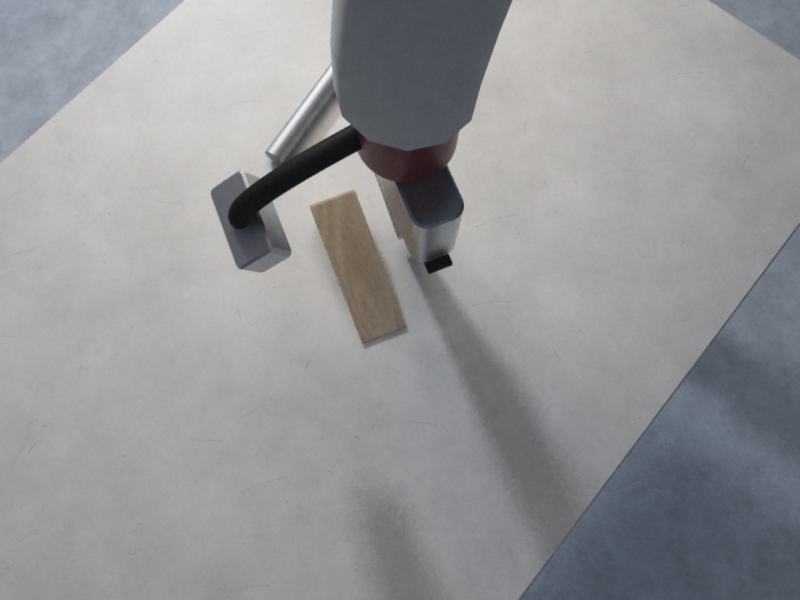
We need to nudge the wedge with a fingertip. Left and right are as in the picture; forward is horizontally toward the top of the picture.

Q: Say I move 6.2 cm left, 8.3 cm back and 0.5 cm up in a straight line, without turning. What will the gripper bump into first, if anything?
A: The wedge
